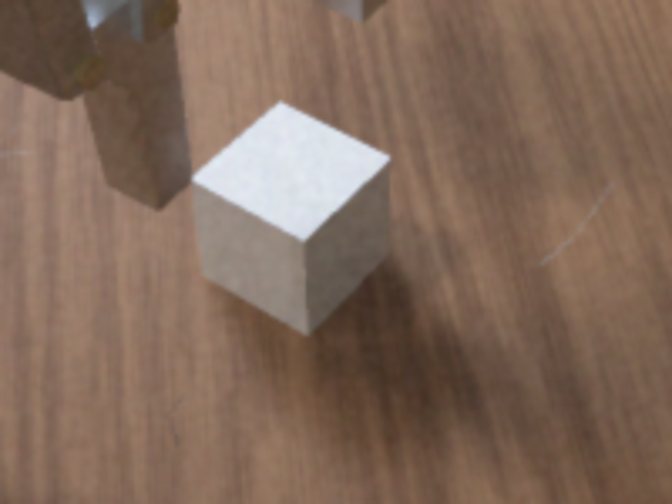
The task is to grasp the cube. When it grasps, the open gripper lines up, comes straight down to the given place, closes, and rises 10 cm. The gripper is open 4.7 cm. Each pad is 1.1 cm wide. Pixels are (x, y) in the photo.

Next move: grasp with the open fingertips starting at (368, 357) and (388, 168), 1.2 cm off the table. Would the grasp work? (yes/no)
no
